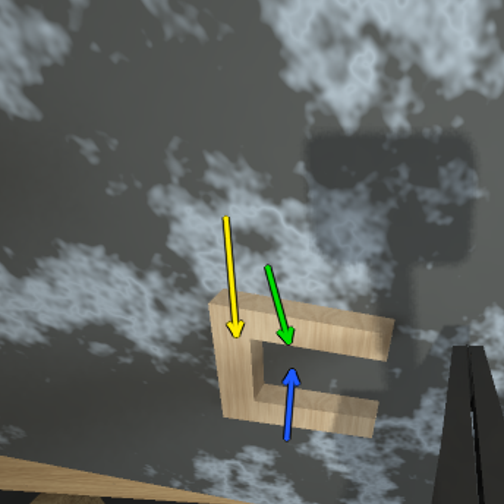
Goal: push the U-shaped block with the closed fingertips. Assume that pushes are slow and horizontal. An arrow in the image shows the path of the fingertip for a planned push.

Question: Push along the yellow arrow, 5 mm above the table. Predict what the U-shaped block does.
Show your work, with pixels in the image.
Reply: The push goes from [225, 218] to [236, 335].
In the image, it goes mostly down.
The center of mass is at [291, 368].
The push's line passes left of the center of mass.
Pushing down, left of the center of mass, turns it counterclockwise.
Answer: It slides, and turns counterclockwise by about 20° (seen from above).
